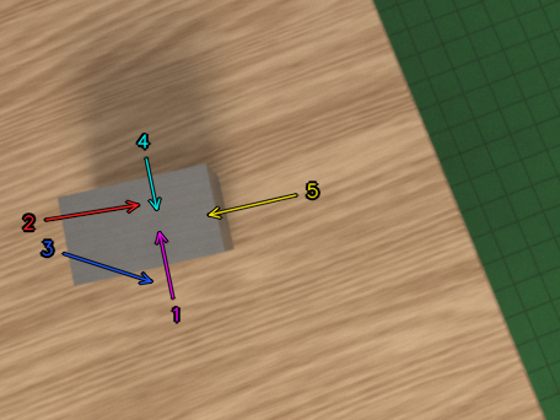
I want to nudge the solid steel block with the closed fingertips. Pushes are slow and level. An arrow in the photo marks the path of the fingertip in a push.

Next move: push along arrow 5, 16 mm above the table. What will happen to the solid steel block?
It slides along with almost no turn.
